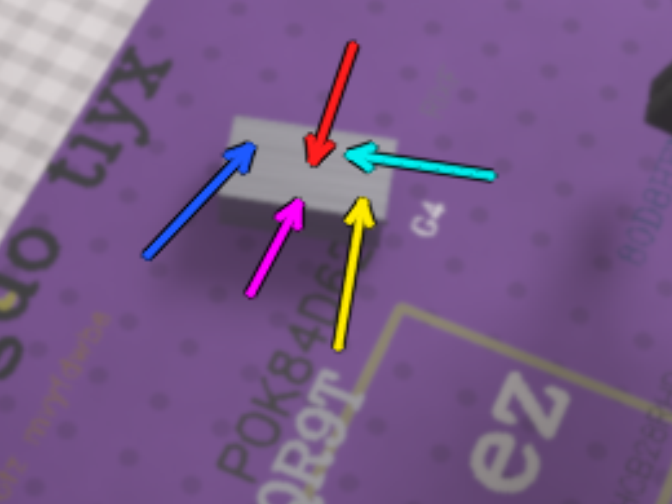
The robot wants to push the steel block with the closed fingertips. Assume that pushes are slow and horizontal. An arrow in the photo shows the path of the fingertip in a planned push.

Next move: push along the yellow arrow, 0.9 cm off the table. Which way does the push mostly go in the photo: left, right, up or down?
up

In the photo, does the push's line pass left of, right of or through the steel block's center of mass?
Right of it

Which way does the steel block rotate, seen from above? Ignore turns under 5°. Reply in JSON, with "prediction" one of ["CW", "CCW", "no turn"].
{"prediction": "CCW"}
